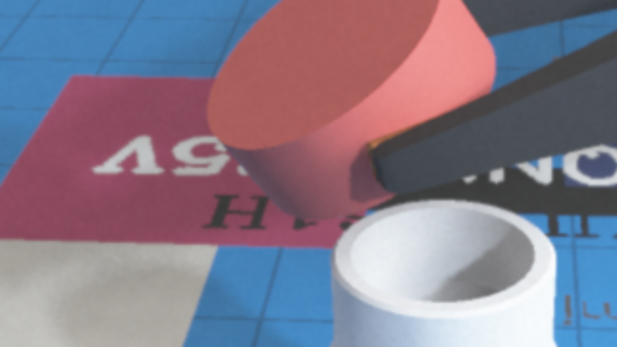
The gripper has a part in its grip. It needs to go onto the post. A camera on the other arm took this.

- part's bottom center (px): (378, 119)
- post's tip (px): (443, 252)
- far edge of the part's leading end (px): (368, 48)
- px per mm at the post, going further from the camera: 3.5
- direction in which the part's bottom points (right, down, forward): [0.51, 0.63, 0.59]
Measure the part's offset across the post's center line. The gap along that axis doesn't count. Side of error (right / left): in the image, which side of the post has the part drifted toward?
Left
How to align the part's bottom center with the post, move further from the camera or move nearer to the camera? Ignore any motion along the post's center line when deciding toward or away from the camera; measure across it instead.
nearer
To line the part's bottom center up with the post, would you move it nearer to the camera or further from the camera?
nearer
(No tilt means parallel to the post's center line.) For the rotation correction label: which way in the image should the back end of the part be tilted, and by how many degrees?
Right, 30.5°
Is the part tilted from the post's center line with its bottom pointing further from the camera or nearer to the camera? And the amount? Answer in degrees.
further, 11.6°
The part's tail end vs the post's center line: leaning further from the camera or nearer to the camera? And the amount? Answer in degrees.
nearer, 11.6°
